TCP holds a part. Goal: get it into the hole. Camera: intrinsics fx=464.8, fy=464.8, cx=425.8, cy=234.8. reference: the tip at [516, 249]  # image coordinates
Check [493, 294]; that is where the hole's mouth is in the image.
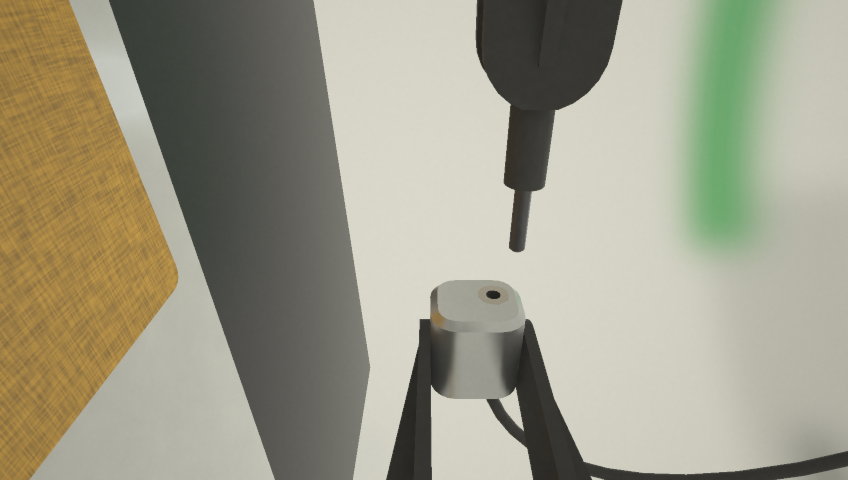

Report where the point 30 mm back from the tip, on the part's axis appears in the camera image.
[529, 132]
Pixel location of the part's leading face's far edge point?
[516, 246]
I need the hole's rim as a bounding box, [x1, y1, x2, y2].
[486, 290, 500, 299]
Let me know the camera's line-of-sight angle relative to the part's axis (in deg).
59°
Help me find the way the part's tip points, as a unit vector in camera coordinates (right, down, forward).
[0.00, 0.87, 0.50]
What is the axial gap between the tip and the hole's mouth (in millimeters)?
23.5 mm
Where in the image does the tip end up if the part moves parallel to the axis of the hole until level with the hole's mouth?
[508, 322]
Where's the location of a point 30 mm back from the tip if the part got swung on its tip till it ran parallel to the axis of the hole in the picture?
[529, 132]
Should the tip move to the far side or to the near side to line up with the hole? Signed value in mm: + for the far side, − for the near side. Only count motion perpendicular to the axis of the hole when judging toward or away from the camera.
11.5
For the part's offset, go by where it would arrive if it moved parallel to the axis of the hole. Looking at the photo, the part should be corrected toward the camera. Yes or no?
No
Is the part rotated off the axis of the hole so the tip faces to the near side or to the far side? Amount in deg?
0°
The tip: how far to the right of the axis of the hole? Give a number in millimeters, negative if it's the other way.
5.0
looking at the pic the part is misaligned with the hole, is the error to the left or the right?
to the right
